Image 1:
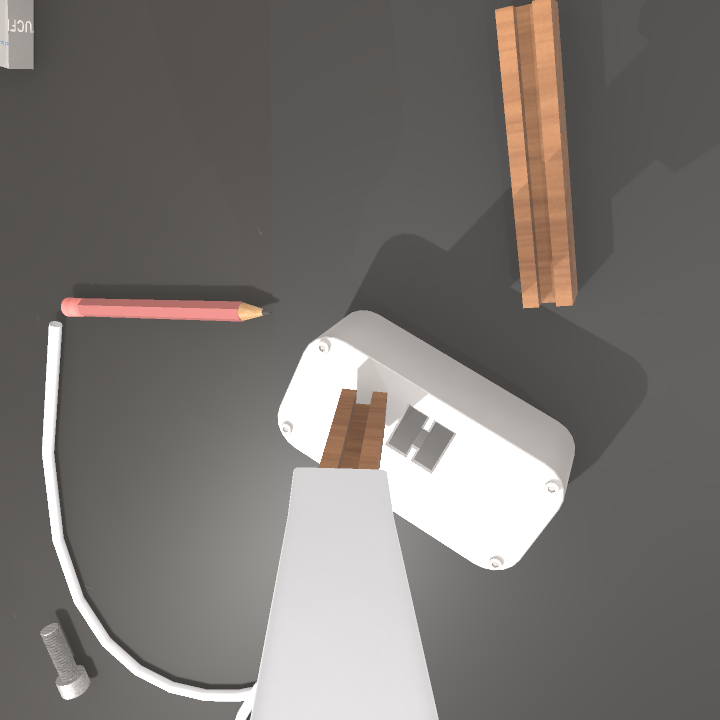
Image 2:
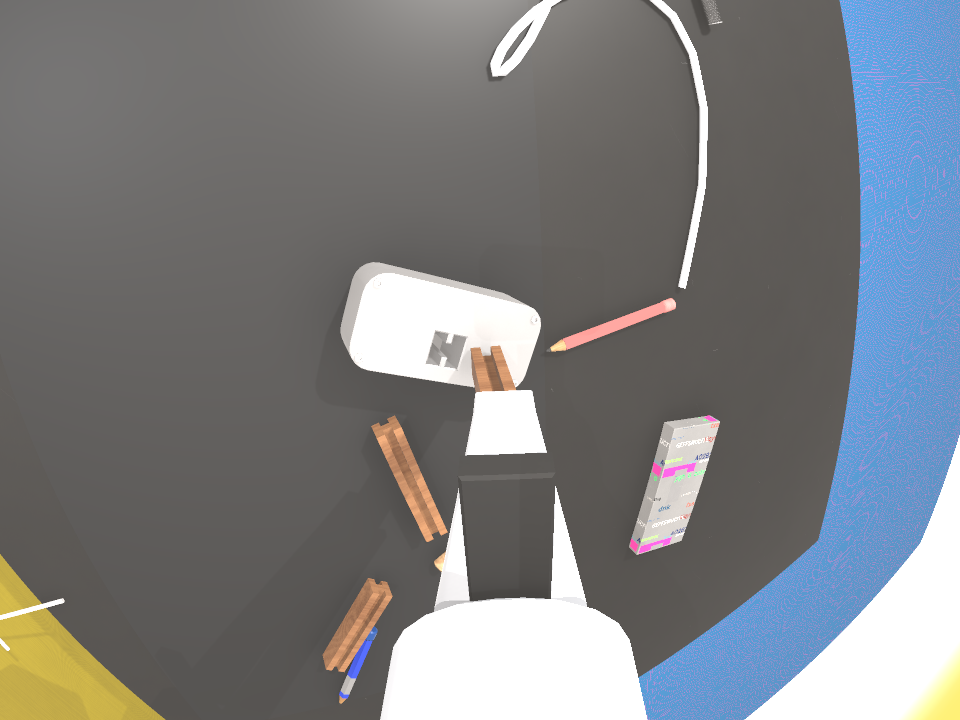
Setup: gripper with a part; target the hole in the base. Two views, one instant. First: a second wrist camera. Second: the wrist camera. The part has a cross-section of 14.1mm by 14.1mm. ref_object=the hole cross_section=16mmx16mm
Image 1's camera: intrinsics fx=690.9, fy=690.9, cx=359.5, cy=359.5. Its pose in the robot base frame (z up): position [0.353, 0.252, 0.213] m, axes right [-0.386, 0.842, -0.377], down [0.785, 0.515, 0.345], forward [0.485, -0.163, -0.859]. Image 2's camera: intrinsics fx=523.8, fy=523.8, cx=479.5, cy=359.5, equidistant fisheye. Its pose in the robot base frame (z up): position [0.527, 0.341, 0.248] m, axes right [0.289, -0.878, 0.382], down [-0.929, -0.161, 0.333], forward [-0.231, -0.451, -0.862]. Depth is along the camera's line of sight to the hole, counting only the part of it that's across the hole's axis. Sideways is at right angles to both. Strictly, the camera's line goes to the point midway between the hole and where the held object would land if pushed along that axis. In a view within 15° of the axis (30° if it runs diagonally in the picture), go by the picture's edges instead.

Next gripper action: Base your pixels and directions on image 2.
Swing the part's back end 17° right and 3° up in the image, pivoting on its tip. Twist it 21° clockwise, as seen from its back end. Move the part 18 mm left and 6 mm up in the image. Then push it straight in.
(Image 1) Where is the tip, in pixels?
(363, 411)
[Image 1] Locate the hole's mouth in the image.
(419, 439)
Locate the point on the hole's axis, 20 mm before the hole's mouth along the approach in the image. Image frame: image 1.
(398, 470)
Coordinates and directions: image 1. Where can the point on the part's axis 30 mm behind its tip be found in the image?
(353, 458)
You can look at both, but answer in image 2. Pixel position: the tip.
(485, 360)
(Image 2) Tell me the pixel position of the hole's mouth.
(447, 351)
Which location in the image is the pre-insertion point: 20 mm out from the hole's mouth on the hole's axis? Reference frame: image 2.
(462, 365)
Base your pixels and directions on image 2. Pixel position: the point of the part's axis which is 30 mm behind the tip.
(493, 388)
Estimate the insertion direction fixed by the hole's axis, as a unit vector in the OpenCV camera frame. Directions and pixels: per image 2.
[-0.38, -0.33, 0.86]
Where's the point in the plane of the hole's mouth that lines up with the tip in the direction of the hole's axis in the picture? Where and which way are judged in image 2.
(483, 357)
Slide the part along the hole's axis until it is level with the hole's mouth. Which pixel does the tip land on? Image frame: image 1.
(367, 406)
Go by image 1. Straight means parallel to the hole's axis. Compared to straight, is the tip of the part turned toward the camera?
No
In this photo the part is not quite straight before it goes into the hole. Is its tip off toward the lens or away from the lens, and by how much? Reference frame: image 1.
Away from the lens, 10°
